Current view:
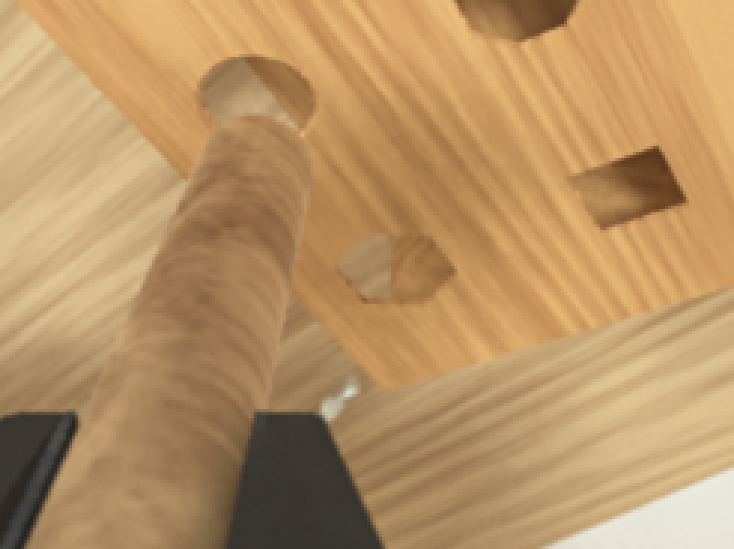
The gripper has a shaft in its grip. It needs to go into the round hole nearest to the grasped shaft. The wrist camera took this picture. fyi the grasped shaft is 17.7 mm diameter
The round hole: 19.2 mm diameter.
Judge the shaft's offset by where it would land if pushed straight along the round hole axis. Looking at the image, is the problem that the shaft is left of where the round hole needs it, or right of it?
It's right of it.
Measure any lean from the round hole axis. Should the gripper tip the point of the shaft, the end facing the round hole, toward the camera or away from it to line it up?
Toward the camera
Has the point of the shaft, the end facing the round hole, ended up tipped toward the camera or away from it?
Away from it
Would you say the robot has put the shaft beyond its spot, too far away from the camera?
No
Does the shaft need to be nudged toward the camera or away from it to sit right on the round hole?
Away from it
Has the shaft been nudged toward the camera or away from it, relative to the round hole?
Toward it
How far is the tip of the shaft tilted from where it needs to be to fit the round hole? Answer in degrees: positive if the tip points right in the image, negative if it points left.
+4°
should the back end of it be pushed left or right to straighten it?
right
